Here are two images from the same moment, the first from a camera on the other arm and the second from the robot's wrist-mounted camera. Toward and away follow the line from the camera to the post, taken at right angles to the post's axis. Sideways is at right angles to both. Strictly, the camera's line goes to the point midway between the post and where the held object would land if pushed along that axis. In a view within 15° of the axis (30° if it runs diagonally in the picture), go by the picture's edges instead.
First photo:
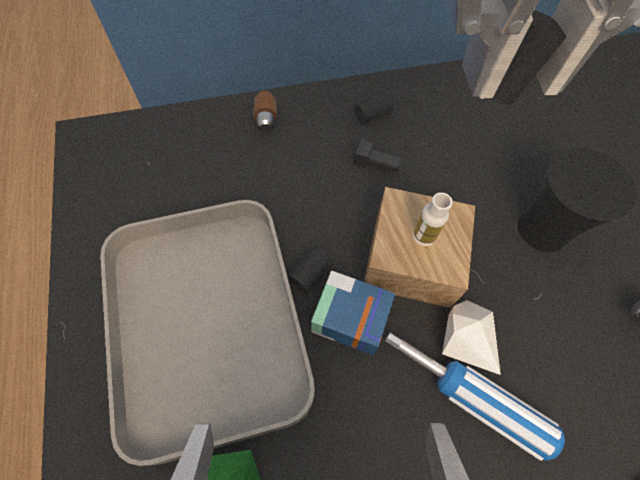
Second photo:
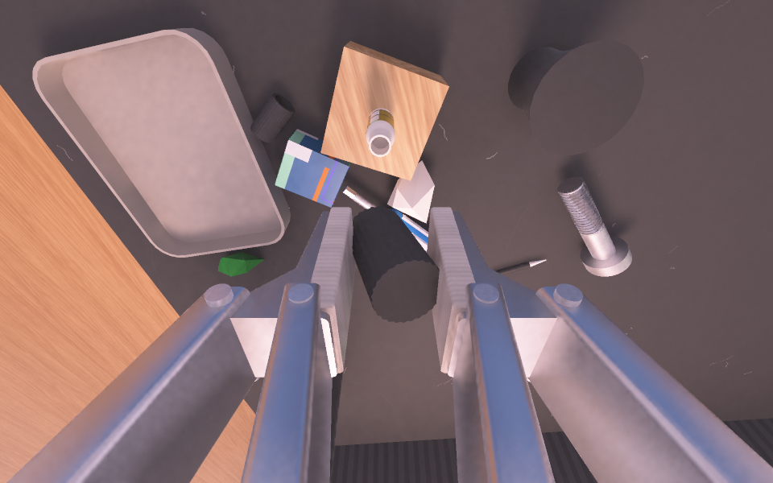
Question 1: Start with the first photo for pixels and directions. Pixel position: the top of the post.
x=442, y=200

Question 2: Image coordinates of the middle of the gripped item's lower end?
x=496, y=90

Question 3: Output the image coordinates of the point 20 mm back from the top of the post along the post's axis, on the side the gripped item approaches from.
x=452, y=182

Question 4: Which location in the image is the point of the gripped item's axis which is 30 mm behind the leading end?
x=545, y=25

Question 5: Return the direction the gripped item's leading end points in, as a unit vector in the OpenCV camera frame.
[-0.29, 0.54, 0.79]

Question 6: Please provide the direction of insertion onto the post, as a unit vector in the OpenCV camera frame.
[-0.03, 0.45, 0.90]

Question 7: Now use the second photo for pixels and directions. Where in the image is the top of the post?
x=380, y=146

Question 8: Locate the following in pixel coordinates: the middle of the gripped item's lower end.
x=375, y=232

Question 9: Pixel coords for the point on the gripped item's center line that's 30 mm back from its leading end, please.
x=408, y=291

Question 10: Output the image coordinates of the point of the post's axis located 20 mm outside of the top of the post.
x=379, y=160

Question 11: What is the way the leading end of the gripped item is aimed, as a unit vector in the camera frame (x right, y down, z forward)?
[-0.28, -0.47, 0.84]

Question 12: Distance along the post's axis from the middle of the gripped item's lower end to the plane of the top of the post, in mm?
85.2 mm

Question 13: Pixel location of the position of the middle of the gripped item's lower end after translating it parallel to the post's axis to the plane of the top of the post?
x=380, y=140

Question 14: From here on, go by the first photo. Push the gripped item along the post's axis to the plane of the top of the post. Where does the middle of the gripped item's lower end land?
x=441, y=196

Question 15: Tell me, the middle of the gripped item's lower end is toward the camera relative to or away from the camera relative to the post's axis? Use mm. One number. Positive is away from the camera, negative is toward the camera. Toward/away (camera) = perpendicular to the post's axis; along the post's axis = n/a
+2.3

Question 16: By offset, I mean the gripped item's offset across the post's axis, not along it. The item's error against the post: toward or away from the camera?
Away

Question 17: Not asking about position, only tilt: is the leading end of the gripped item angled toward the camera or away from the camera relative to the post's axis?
toward

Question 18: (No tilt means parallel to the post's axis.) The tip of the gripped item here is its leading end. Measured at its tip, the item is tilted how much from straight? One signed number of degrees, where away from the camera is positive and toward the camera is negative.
-14°

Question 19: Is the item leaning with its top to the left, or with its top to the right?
Top to the right

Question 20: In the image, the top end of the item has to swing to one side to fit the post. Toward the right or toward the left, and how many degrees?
Toward the left, 10°

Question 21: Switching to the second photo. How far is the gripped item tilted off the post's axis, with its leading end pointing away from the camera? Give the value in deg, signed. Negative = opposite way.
+7

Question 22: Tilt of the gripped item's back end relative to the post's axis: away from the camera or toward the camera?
toward

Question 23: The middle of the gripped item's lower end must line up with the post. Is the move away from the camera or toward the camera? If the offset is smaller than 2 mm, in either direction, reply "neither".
away

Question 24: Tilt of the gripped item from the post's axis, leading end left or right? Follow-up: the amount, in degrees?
left, 16°

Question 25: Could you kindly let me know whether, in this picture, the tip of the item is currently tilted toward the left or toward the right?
The tip is tilted toward the left.
